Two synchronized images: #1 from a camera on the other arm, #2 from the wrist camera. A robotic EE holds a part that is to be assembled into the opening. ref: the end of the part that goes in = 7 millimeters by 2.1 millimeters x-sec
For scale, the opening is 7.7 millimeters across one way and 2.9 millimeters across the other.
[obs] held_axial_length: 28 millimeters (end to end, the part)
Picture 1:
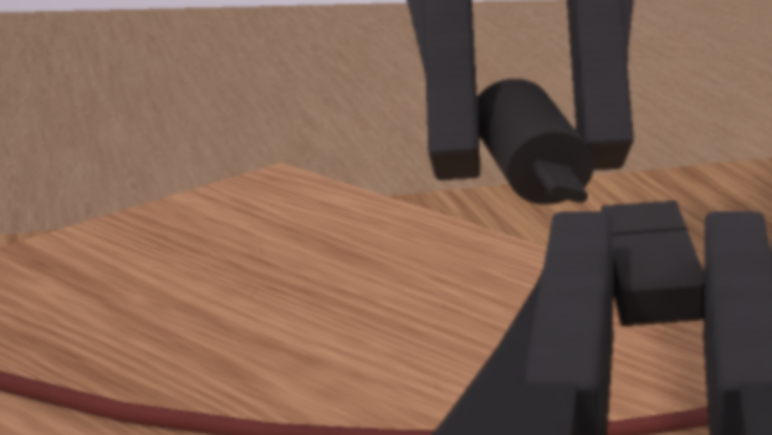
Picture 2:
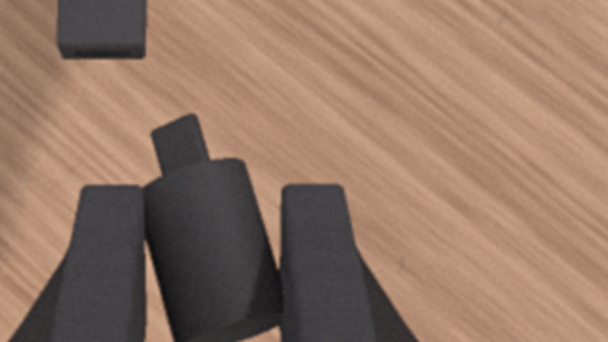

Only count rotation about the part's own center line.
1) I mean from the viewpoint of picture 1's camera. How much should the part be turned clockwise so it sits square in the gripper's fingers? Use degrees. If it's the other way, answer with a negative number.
-27

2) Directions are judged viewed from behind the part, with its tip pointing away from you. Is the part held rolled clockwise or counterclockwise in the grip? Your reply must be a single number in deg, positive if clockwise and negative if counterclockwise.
-27

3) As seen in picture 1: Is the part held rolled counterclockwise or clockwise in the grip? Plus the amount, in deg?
clockwise, 27°
